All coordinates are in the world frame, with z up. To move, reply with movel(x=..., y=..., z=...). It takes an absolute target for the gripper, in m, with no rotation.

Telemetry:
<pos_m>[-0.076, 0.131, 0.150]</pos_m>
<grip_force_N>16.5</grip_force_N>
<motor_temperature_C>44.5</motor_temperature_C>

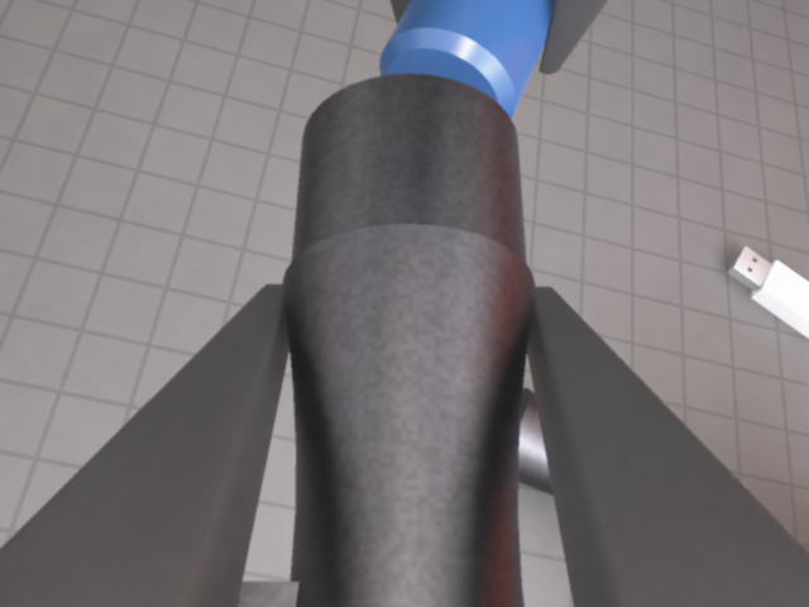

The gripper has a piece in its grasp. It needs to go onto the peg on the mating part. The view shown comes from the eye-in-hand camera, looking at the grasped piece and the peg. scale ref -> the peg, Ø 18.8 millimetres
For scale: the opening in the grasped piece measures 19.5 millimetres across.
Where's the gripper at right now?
[-0.076, 0.131, 0.150]
